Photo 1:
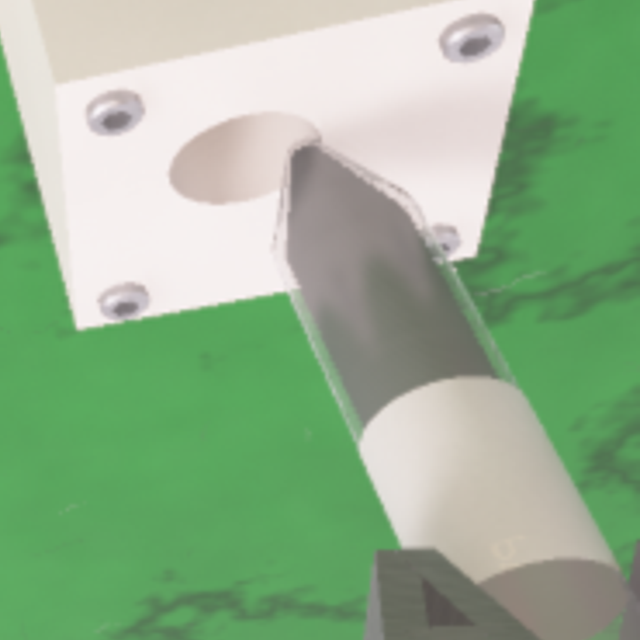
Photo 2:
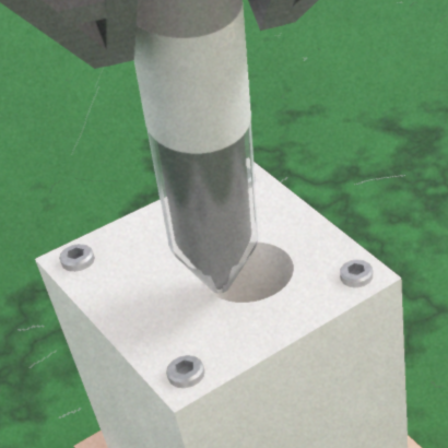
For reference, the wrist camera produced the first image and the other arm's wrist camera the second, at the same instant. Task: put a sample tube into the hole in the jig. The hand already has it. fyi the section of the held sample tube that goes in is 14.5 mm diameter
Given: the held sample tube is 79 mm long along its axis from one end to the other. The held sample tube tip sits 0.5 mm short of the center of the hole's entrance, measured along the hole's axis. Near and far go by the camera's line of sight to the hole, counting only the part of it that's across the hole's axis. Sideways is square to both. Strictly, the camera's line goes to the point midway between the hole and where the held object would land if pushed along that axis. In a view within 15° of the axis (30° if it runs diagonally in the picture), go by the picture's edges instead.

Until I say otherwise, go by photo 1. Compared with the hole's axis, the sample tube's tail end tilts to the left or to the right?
Right

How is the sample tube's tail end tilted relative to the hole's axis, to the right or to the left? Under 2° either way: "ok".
Right

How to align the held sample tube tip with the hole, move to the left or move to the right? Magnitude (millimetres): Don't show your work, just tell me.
Left, 6 mm

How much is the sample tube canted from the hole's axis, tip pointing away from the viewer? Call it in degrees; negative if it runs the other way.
+9.9

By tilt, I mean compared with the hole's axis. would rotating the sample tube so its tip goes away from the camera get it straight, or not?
no
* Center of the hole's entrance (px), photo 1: (244, 159)
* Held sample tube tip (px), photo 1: (303, 151)
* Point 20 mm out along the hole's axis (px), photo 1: (299, 315)
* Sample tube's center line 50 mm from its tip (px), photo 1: (493, 531)
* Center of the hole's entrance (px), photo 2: (248, 271)
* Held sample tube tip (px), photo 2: (219, 285)
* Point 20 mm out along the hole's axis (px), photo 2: (231, 179)
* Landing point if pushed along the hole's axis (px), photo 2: (220, 287)
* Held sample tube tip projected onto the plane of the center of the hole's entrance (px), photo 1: (302, 147)
